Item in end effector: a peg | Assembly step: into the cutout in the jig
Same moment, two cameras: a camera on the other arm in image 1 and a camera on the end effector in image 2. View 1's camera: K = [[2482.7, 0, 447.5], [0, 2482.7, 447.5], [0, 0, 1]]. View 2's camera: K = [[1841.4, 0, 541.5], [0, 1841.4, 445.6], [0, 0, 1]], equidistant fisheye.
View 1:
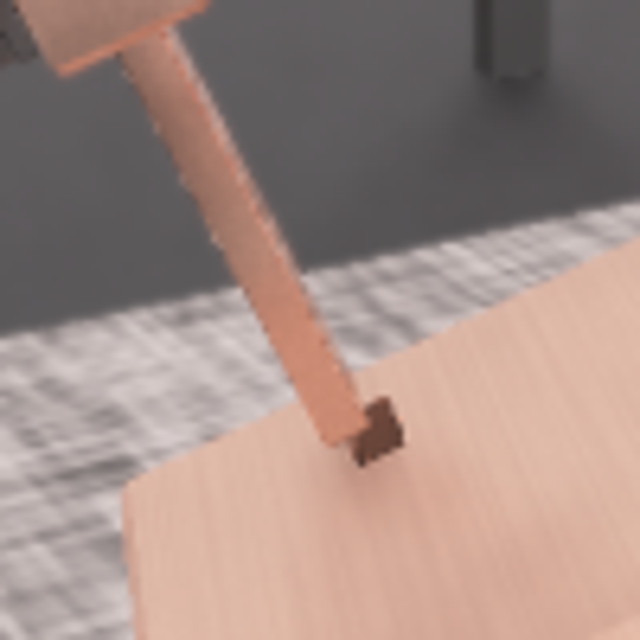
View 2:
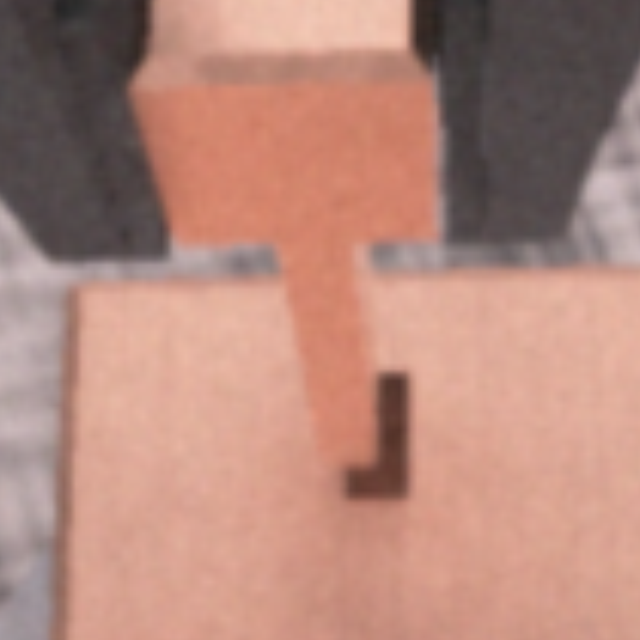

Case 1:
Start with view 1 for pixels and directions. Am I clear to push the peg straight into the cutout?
No. Move the peg 1.7 mm right and 1.7 mm towards the camera. Then guide it straight in.
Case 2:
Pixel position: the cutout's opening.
[372, 431]
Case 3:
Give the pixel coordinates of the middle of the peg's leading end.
[343, 418]
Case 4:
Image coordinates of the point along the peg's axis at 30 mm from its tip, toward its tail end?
[180, 106]
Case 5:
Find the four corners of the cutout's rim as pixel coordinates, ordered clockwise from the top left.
[340, 418], [388, 394], [405, 444], [355, 468]
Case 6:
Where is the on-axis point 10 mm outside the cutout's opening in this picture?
[321, 331]
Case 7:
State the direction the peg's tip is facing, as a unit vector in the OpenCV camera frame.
[0.40, 0.80, 0.46]
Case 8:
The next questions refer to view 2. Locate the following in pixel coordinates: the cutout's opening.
[377, 434]
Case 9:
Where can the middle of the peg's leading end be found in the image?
[350, 407]
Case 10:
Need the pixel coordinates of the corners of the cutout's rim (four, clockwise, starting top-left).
[344, 371], [407, 369], [410, 498], [345, 500]
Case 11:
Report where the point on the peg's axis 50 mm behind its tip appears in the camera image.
[291, 6]
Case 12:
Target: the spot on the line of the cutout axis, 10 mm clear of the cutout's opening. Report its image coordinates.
[370, 380]
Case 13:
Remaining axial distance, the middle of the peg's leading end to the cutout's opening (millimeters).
1.4 mm
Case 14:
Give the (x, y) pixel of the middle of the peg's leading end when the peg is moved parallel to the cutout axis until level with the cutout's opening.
[351, 414]
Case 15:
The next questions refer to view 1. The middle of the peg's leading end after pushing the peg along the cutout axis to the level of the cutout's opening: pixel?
[350, 432]
